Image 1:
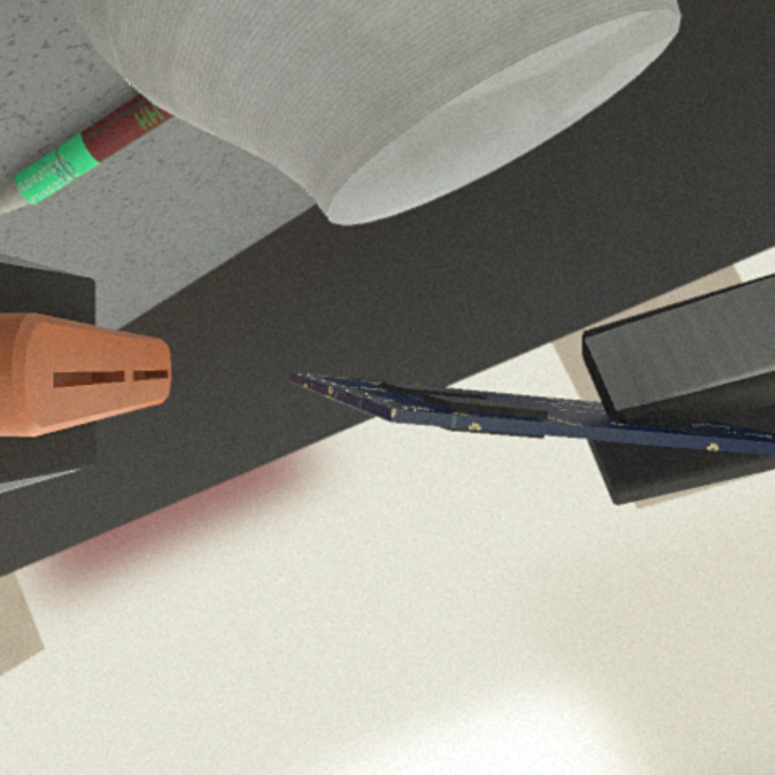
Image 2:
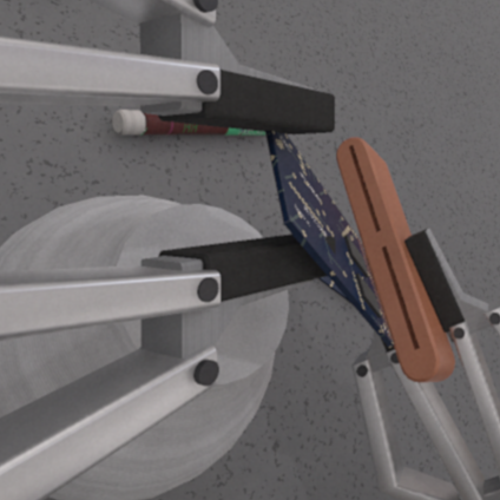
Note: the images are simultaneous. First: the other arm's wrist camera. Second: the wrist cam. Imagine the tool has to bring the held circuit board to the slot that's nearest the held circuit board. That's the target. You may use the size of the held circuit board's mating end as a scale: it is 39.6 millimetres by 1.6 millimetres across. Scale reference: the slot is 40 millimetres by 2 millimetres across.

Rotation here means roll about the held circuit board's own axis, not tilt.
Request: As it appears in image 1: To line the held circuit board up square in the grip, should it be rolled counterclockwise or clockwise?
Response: counterclockwise

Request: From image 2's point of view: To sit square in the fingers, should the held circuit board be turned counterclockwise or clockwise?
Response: clockwise

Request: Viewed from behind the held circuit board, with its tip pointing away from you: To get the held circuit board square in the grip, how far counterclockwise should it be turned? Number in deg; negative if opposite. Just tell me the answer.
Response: -31.6

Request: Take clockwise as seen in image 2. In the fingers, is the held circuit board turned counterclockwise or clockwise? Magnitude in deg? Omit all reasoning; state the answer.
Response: counterclockwise, 31.6°
